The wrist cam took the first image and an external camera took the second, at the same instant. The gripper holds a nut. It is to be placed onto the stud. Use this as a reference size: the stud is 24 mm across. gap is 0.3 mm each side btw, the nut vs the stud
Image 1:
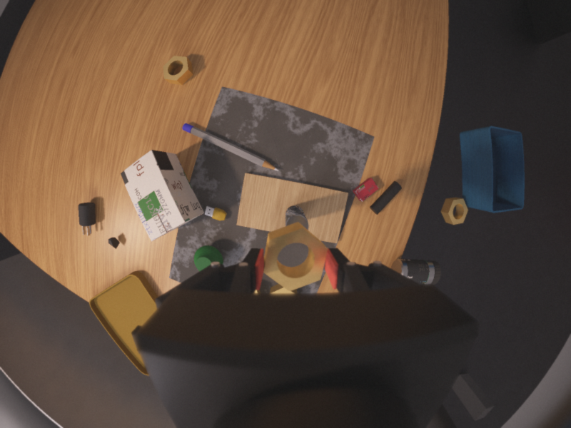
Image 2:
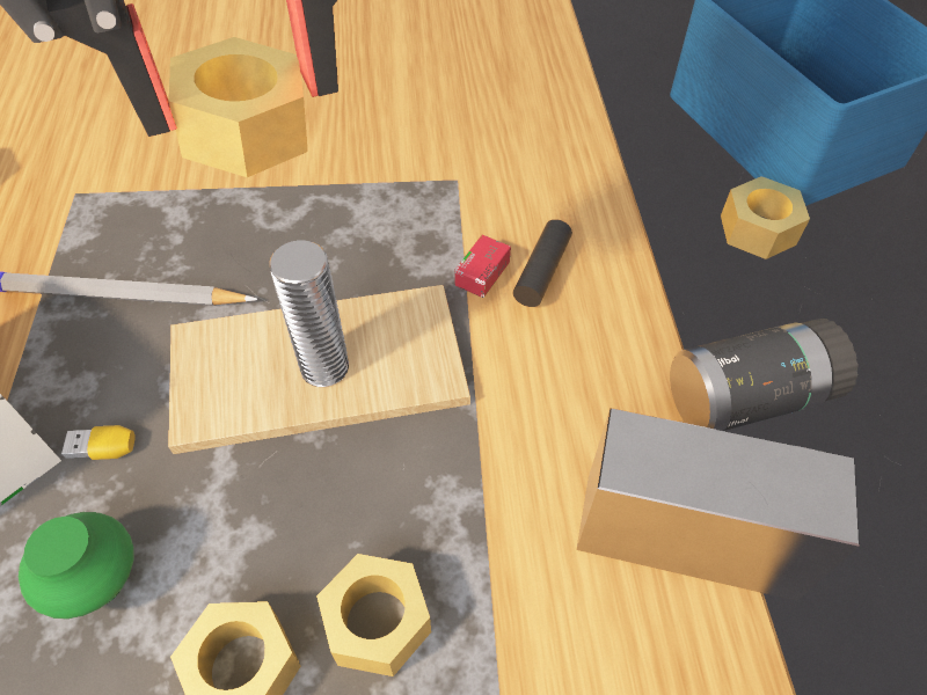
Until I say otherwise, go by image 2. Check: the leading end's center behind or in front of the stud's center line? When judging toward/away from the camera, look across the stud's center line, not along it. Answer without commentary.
in front
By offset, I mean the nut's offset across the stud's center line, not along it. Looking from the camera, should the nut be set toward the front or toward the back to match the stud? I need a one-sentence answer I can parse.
It should be set toward the back.
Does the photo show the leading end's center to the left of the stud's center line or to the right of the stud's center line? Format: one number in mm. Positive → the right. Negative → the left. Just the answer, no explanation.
-7
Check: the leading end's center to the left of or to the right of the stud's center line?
left
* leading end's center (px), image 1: (292, 251)
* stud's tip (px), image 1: (297, 226)
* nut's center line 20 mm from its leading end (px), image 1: (295, 260)
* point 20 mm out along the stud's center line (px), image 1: (298, 230)
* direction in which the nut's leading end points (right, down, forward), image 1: [-0.10, -0.15, 0.98]
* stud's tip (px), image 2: (297, 260)
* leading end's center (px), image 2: (244, 133)
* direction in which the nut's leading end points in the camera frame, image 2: [-0.10, 0.60, 0.79]
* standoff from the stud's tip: 67 mm
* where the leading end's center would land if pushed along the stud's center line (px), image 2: (283, 272)
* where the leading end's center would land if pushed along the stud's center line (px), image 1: (290, 230)
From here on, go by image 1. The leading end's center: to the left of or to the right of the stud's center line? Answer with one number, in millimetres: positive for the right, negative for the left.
-7
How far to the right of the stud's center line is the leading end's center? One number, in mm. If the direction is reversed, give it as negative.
-7
